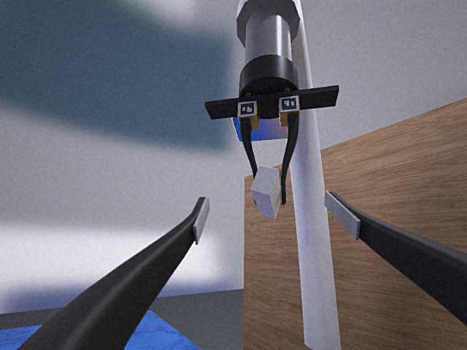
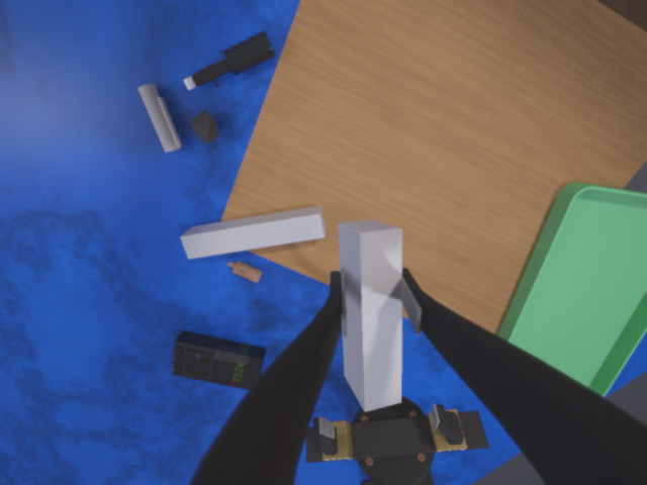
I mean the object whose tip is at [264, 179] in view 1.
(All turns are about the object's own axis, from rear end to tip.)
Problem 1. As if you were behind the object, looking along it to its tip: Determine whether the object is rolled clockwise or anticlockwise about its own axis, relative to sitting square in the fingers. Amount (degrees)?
17.8 deg anticlockwise
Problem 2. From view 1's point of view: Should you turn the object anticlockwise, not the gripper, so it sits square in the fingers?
yes
